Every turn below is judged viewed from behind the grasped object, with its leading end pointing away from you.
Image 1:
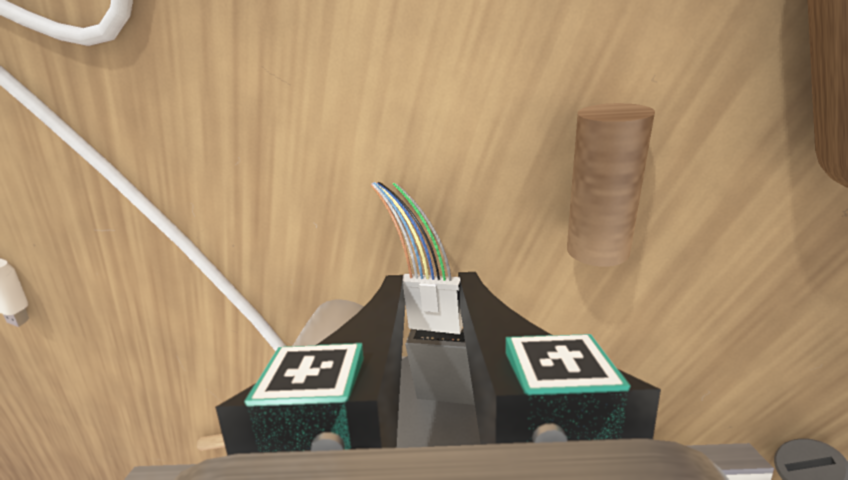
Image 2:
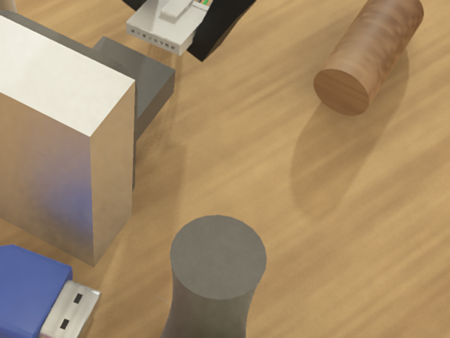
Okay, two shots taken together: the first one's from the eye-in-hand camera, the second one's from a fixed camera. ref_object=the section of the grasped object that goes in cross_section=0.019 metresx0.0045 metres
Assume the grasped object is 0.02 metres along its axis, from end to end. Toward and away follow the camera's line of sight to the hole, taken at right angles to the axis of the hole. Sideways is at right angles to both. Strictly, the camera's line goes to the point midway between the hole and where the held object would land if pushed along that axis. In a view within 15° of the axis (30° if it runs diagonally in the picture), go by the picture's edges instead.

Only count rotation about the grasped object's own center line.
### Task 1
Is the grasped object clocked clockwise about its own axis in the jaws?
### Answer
Yes
